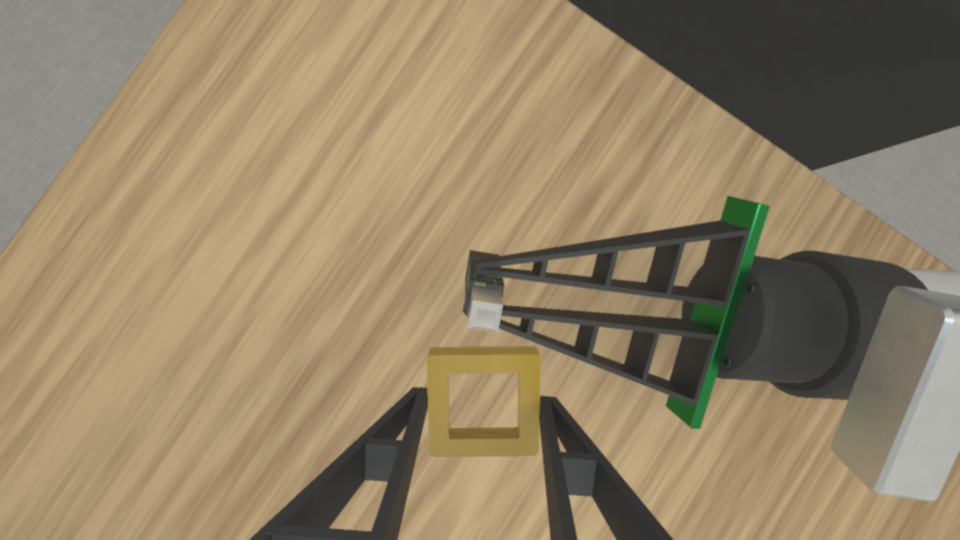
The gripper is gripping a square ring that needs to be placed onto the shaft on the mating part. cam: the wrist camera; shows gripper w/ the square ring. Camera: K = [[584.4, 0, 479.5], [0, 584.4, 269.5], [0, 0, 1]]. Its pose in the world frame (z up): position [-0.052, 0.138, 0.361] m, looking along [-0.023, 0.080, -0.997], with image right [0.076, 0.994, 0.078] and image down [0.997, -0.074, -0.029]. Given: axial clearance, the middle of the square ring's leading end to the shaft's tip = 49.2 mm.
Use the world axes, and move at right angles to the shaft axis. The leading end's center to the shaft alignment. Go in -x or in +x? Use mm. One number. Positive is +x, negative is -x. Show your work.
Move right ≈ 1.7 mm, along [0.02, 1.00, 0.08]
Move away from the camera ≈ -3.5 mm, along [0.96, 0.00, -0.27]
x: 1.7 × 0.02 + -3.5 × 0.96 = -3.3 mm
=> -3.3
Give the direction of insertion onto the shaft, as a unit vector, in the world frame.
[-0.27, 0.08, -0.96]
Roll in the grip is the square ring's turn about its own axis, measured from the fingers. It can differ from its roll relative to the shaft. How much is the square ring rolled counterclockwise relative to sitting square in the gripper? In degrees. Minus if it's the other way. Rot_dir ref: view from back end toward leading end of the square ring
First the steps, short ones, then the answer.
Across its leading end, its midline runs from (429, 397) to (537, 395)
Square in the fingers, that would run from (429, 393) to (537, 399)
So it's rolled about 4° counterclockwise
=> 4
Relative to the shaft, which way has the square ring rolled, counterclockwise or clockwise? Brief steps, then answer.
Across its leading end, its midline runs from (429, 397) to (537, 395)
Matched to the shaft, that would run from (430, 388) to (536, 404)
So it's rolled about 10° counterclockwise
=> counterclockwise
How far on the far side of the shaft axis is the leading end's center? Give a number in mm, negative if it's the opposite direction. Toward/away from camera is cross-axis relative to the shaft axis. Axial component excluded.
3.5
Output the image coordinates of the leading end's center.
(483, 396)
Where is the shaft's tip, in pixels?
(485, 318)
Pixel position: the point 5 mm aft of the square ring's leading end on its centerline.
(483, 405)
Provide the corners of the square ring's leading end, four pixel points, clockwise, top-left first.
(428, 346), (538, 345), (536, 444), (431, 445)
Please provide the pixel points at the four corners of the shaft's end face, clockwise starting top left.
(477, 308), (496, 311), (493, 329), (474, 326)
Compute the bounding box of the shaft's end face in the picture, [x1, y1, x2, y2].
[474, 308, 496, 329]
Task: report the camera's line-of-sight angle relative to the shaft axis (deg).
19°
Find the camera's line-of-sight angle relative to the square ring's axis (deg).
26°
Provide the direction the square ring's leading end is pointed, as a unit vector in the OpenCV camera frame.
[-0.01, -0.25, 0.97]
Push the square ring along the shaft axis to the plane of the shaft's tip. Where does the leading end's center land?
(480, 329)
